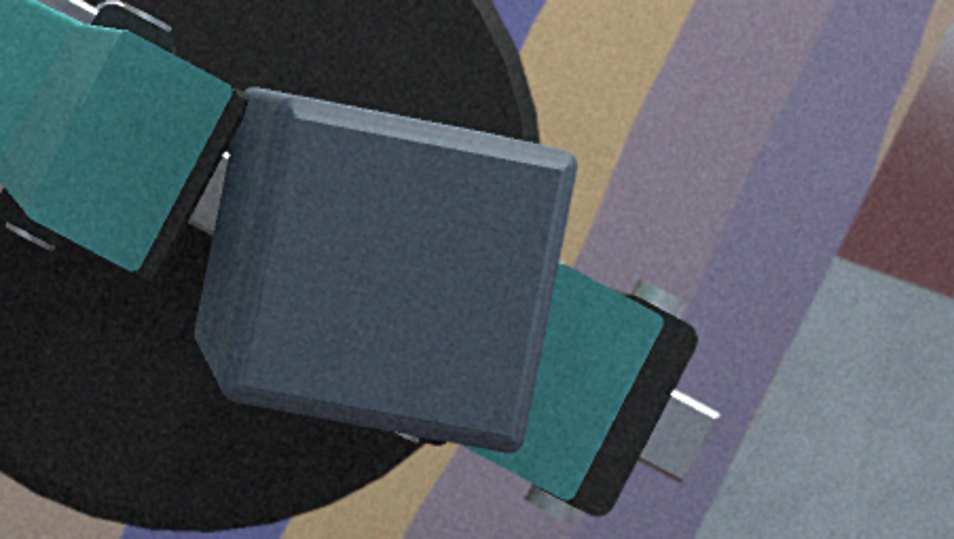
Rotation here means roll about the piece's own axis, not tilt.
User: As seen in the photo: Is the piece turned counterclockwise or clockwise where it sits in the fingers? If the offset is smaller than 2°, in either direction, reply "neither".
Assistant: counterclockwise
